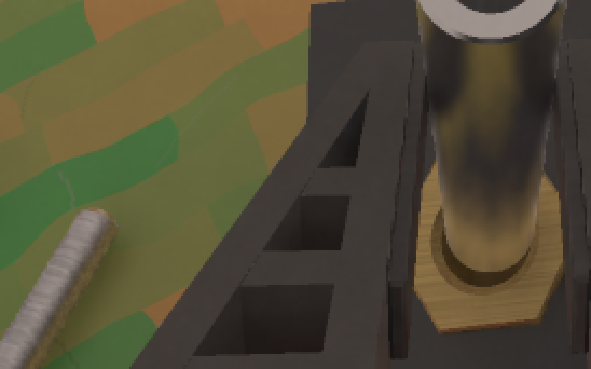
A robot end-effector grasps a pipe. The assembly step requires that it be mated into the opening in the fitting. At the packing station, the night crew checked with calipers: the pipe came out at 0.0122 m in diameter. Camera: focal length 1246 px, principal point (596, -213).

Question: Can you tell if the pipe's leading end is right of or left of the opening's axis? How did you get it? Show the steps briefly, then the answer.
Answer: Leading end at (490, 225), opening at (484, 236)
Gap along the axis ≈ 4.4 mm
Pushed straight in, it lands at (495, 232)
Its miss has a component of 10.3 px right
Scale that way ≈ 7.08 px/mm
Offset = 10.3 / 7.08 = 1.5 mm
Answer: Right
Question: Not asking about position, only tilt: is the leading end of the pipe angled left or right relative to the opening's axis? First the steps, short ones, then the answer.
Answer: Leading end at (490, 225)
50 mm back along its center line: (490, 113)
If it were straight, that would be at (411, 119)
The difference has a component of 78.0 px right
At about 9.6 px/mm, that's 78.0 / 9.6 = 8.1 mm
Its back end leans asin(8.1 / 50) = 9° that way, so its leading end points left
Answer: Left
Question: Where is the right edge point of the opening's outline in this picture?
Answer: (530, 236)
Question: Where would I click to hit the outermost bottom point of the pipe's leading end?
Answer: (488, 272)
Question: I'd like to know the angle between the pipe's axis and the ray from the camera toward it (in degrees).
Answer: 13
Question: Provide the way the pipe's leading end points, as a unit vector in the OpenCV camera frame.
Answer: [-0.07, 0.53, 0.85]
